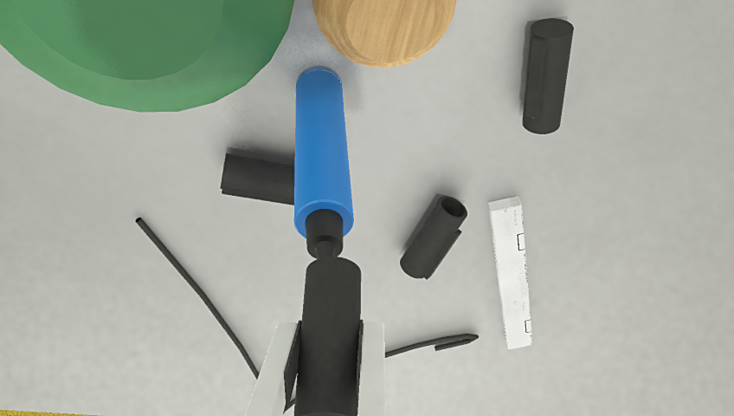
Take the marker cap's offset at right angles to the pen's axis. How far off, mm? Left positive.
-2.4 mm
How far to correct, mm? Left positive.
2.4 mm
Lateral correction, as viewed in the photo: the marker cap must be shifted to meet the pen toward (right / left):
Left
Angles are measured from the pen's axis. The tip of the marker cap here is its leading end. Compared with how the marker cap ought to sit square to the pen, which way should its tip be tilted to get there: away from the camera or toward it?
Away from the camera
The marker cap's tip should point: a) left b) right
a
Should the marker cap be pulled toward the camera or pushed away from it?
pushed
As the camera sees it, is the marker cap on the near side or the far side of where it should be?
the near side
